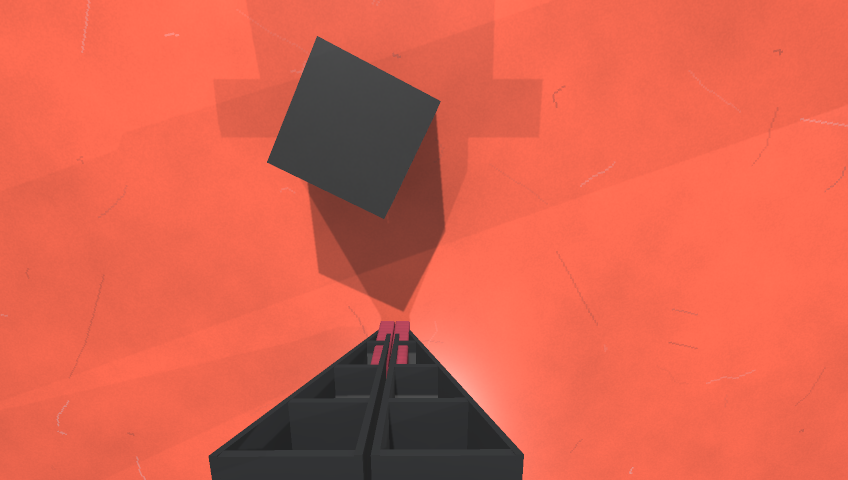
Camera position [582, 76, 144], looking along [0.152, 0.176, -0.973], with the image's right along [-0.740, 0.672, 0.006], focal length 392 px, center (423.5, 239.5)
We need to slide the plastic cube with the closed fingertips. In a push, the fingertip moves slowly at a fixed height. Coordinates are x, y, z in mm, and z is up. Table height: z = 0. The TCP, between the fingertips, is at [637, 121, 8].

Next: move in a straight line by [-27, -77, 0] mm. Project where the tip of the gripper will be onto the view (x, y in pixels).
[296, 131]

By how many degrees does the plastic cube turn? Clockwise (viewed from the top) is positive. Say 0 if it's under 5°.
27

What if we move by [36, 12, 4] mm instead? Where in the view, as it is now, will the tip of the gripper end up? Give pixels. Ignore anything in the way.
[347, 422]

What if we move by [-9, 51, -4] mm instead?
[499, 404]

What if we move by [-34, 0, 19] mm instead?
[469, 302]
